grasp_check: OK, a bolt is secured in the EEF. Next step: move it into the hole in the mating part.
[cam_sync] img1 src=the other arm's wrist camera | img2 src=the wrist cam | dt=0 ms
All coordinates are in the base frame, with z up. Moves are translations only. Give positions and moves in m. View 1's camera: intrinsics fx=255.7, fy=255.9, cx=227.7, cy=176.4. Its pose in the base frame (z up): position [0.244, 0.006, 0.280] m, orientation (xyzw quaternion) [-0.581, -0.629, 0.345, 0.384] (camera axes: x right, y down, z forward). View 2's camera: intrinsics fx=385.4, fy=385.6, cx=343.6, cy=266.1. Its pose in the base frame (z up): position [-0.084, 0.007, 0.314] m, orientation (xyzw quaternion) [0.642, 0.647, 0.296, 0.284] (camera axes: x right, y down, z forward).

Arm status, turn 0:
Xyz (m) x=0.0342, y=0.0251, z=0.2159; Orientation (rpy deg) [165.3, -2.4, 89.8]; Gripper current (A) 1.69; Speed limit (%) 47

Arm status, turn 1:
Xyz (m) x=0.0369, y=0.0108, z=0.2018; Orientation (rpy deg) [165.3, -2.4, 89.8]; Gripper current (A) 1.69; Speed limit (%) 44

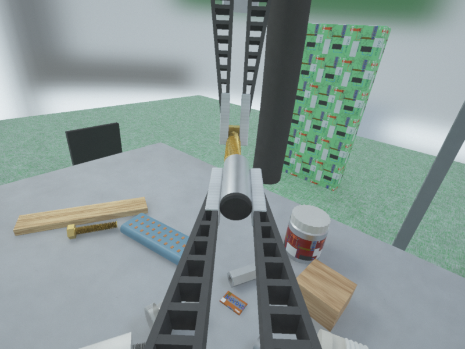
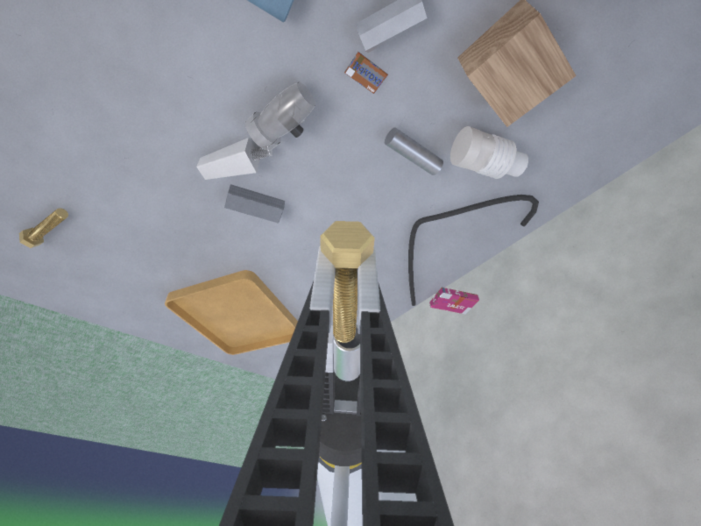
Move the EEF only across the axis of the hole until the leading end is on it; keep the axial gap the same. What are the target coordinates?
x=0.0369, y=0.0135, z=0.2021
